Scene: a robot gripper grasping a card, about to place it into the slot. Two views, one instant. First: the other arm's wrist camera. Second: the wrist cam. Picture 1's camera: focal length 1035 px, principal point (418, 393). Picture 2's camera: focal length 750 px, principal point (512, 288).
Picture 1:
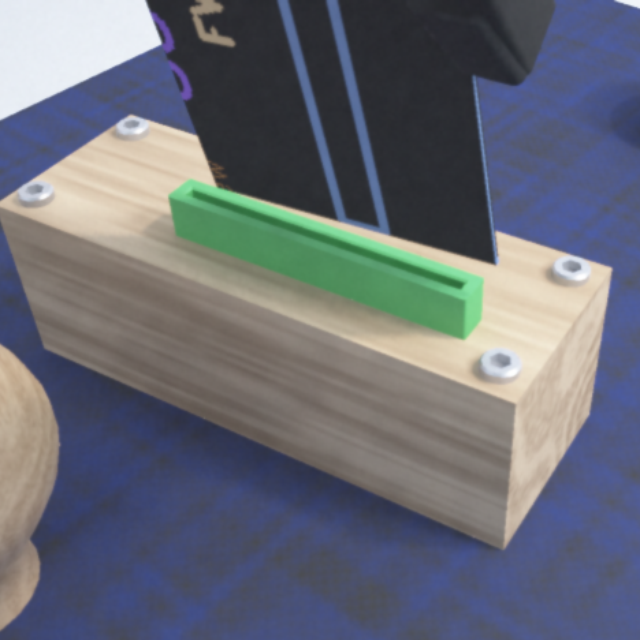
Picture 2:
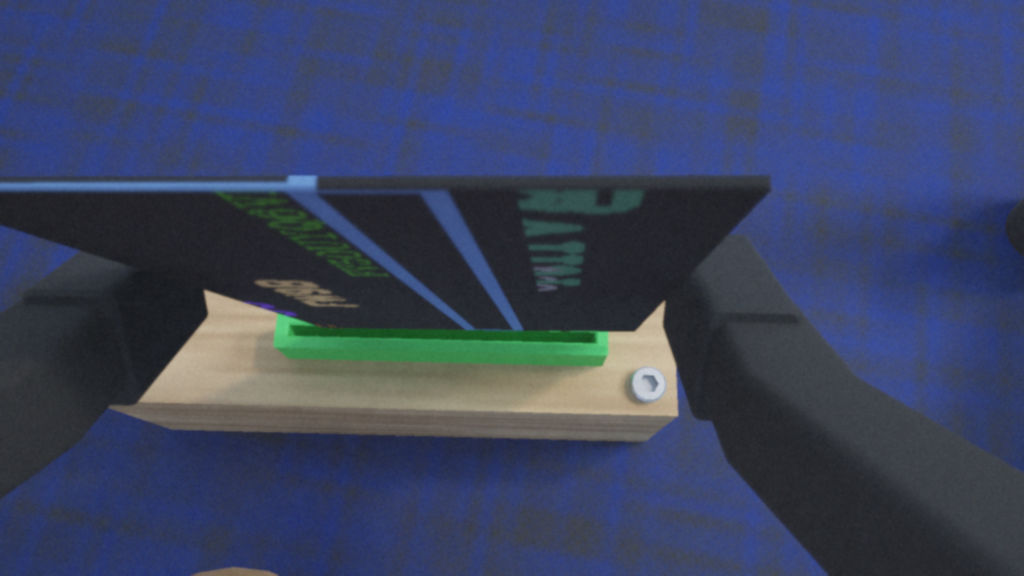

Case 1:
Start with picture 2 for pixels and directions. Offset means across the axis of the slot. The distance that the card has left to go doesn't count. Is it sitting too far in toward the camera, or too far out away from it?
Too far in toward the camera
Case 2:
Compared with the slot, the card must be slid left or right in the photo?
Left
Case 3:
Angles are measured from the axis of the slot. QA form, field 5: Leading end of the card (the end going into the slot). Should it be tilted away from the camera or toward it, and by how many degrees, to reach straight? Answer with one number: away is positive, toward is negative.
-8.7°
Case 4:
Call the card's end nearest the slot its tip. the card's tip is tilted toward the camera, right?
no
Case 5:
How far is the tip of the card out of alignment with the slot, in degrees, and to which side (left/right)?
6.3 degrees, right
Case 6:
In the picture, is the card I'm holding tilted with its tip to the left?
No
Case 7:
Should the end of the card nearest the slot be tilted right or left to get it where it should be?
left
